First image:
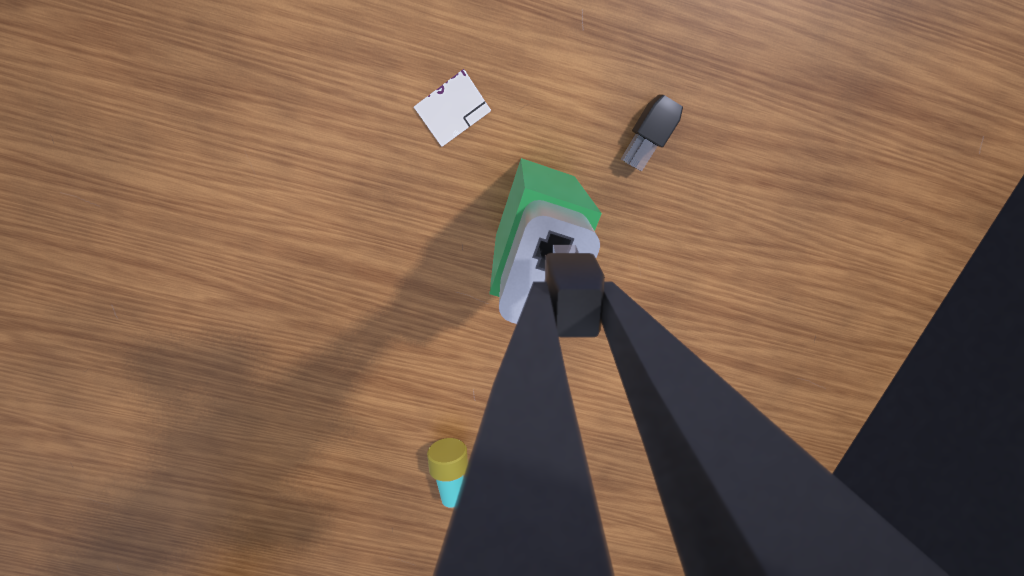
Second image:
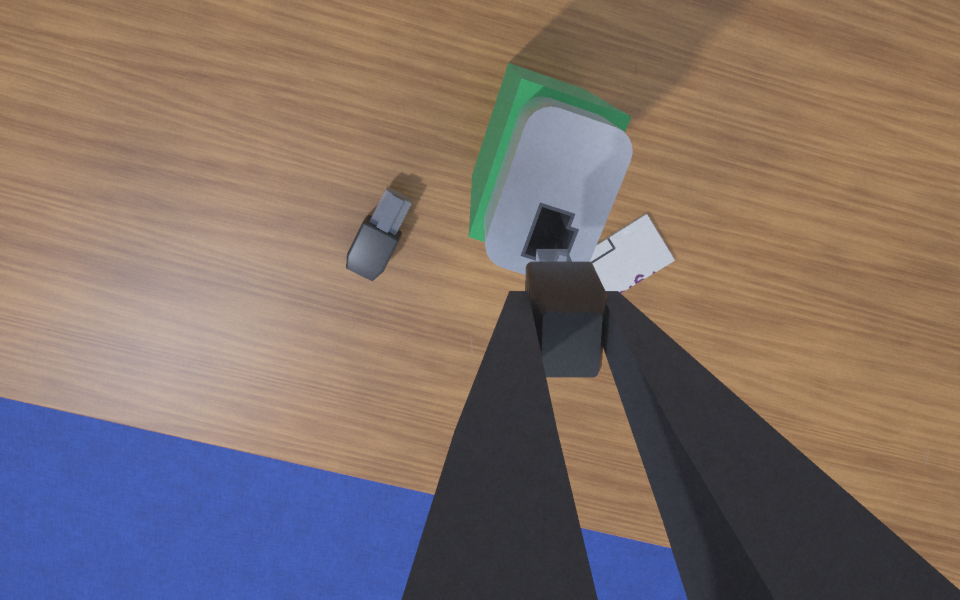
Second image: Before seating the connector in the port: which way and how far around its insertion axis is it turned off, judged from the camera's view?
counterclockwise 18°
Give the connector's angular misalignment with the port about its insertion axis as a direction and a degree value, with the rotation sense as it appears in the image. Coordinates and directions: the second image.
anticlockwise 18 deg
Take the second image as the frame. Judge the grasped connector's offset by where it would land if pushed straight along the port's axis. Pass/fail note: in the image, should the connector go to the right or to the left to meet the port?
To the right
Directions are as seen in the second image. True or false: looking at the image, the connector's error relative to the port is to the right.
False
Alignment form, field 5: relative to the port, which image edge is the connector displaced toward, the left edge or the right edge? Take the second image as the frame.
Left edge
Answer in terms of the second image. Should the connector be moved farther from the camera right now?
No
